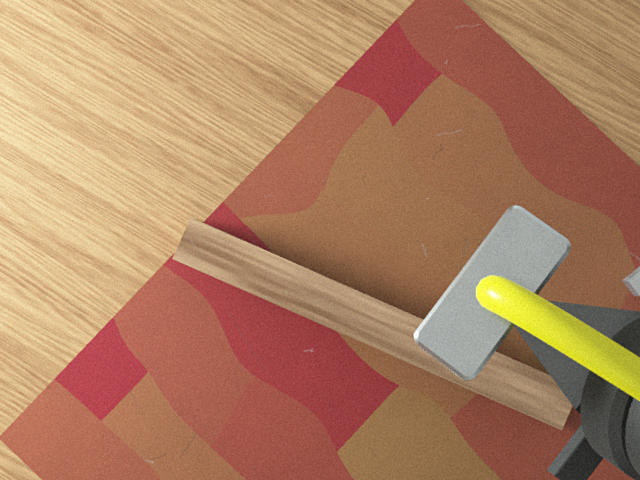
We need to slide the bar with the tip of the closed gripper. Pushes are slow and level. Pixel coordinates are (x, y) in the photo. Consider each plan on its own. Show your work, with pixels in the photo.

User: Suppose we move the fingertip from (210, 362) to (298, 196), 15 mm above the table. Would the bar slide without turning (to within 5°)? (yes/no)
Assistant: Center of mass: (374, 322)
Looking along the push, its line passes 76 mm left of the center of mass.
Pushing on the left turns it clockwise.
Answer: no

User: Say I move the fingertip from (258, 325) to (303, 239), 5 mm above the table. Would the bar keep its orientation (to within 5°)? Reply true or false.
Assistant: Center of mass: (374, 322)
Looking along the push, its line passes 61 mm left of the center of mass.
Pushing on the left turns it clockwise.
Answer: false

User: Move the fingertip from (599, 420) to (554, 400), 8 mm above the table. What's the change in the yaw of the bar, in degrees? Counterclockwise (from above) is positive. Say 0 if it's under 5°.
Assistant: Center of mass: (374, 322)
The line of the push goes through the center of mass.
That leaves almost no lever to turn it.
Answer: 0

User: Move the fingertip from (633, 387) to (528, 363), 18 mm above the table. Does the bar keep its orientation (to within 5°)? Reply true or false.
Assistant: Center of mass: (374, 322)
Looking along the push, its line passes 4 mm left of the center of mass.
That leaves almost no lever to turn it.
Answer: true
